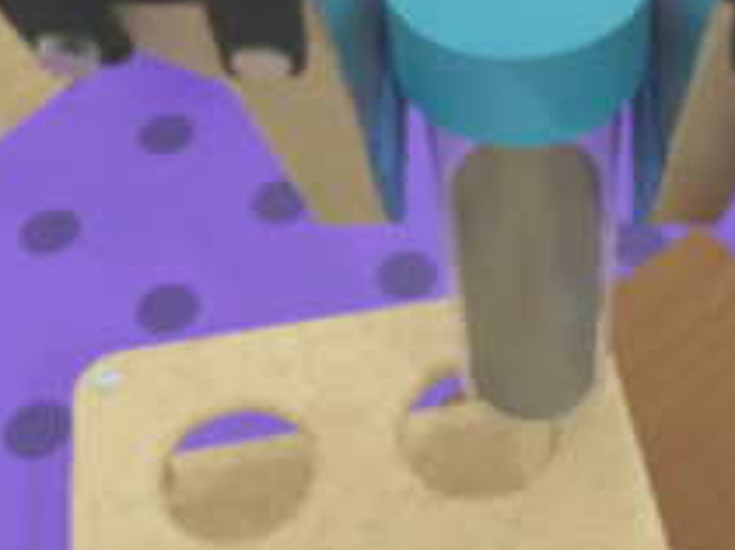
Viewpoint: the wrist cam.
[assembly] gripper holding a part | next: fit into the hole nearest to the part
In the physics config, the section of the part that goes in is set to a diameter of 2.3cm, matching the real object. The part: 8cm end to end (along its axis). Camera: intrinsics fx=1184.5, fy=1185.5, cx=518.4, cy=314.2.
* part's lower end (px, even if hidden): (533, 371)
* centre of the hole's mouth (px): (476, 426)
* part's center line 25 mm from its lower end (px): (529, 278)
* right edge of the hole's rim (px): (552, 424)
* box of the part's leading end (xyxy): [467, 316, 599, 429]
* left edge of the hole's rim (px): (400, 427)
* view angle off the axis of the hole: 30°
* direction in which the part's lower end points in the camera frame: [0.03, 0.56, 0.83]
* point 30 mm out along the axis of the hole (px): (469, 316)
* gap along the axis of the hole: 5 mm
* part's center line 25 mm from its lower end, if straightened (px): (535, 275)
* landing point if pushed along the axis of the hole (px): (533, 387)
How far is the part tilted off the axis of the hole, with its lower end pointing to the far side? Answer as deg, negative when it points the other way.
1
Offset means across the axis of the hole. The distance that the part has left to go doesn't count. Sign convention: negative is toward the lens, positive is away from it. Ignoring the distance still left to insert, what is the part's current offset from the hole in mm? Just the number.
7
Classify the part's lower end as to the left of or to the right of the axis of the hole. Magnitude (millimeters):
right, 9 mm
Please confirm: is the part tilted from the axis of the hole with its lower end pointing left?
no
